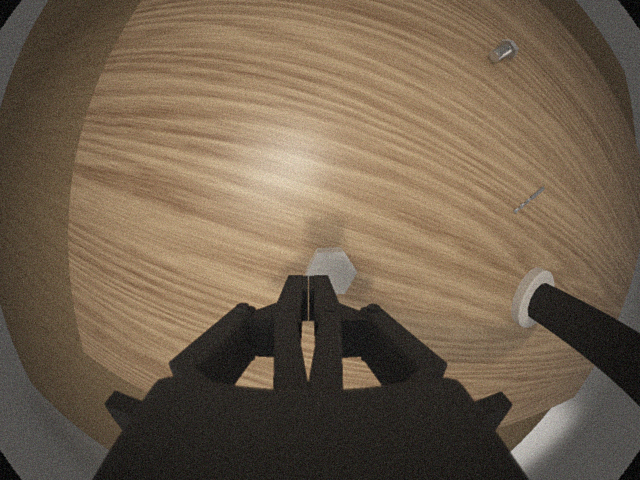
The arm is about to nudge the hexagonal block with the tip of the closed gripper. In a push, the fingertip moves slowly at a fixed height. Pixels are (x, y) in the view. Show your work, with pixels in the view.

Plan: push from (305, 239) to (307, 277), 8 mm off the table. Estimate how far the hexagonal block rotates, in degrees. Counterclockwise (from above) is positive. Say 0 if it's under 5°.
Center of mass: (330, 270)
Looking along the push, its line passes 21 mm right of the center of mass.
Pushing on the right turns it counterclockwise.
Answer: 50
